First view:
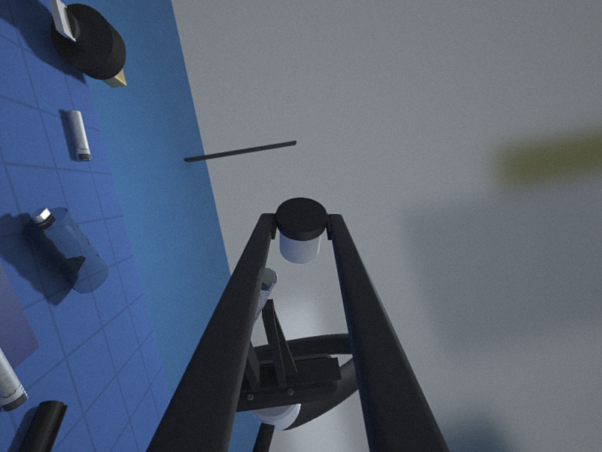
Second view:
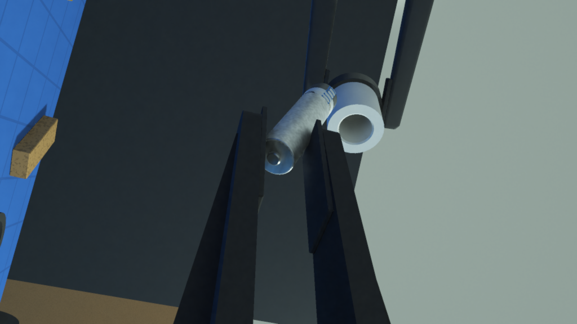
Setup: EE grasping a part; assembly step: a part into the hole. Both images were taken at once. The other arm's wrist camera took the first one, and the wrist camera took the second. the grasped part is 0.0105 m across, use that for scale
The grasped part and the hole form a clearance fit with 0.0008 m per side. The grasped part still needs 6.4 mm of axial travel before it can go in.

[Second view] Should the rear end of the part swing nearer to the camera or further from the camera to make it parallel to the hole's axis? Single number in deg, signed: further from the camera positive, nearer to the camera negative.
8

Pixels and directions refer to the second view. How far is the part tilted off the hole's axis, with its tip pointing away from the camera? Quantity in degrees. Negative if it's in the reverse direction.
8

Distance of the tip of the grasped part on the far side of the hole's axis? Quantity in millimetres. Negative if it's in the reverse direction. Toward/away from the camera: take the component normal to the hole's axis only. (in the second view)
-18

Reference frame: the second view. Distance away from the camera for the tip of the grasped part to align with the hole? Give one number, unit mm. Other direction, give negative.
18

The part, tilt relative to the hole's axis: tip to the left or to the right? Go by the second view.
Right

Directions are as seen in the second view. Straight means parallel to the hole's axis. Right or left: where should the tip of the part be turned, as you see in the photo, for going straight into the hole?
left

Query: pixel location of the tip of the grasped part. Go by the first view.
x=267, y=276

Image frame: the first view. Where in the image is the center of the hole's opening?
x=299, y=247

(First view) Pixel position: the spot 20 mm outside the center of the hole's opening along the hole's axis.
x=297, y=270

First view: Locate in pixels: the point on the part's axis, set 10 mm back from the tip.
x=262, y=287

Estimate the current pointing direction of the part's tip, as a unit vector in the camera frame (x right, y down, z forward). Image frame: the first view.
[0.35, -0.68, -0.64]

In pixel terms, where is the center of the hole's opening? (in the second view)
x=355, y=129

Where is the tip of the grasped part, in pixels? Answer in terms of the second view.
x=321, y=97

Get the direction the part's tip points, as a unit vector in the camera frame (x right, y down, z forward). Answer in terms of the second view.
[0.33, -0.46, 0.82]

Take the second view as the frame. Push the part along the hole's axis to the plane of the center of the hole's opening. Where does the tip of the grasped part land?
x=321, y=89

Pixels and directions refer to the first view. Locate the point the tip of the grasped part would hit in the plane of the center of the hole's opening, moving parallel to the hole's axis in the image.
x=267, y=268
